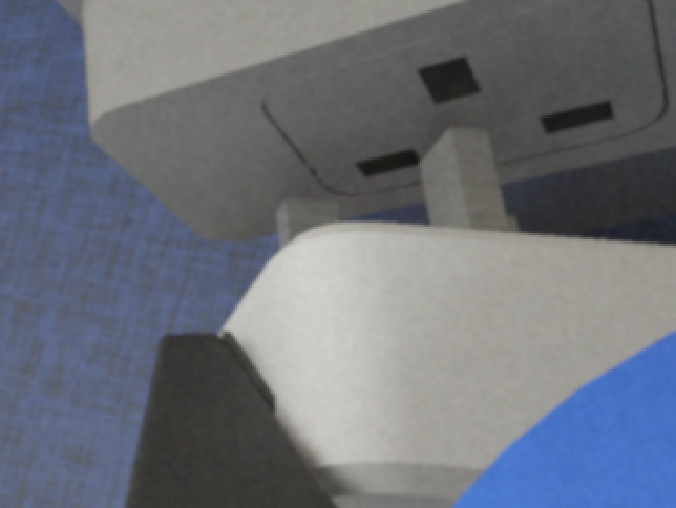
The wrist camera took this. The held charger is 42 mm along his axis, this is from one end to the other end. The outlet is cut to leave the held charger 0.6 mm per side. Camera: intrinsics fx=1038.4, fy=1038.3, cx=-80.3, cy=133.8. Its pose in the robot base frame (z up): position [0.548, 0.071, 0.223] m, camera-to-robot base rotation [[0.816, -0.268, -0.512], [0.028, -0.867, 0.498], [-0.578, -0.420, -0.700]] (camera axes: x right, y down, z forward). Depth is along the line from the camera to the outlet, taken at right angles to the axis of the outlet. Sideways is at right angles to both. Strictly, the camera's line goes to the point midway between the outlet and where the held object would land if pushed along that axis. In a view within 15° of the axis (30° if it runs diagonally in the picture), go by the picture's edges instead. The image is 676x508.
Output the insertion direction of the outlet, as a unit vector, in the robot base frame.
[0.00, 1.00, 0.00]

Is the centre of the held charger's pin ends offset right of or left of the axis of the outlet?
Left

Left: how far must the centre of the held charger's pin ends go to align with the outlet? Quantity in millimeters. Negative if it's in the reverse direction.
-5.9

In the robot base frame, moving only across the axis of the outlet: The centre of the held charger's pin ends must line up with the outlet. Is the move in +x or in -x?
+x

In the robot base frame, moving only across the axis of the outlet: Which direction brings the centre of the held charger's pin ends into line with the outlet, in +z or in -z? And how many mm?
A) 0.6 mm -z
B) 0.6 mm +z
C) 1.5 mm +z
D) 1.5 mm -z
D

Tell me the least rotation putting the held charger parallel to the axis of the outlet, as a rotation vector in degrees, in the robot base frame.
[3, 0, 2]

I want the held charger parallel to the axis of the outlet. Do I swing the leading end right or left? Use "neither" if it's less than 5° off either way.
neither

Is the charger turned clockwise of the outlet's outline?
Yes.

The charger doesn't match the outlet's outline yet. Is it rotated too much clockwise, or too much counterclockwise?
It's rotated too much clockwise.

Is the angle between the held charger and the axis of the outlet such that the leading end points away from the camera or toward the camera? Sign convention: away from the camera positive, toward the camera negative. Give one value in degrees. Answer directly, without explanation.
3

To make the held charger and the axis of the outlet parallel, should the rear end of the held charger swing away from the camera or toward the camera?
Away
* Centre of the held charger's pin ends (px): x=423, y=175
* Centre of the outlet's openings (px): x=463, y=109
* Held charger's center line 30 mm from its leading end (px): x=469, y=425
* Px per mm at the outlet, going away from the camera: 3.9
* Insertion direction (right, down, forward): [0.03, -0.87, 0.50]
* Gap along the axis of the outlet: 8.2 mm
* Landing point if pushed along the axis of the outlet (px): x=409, y=116
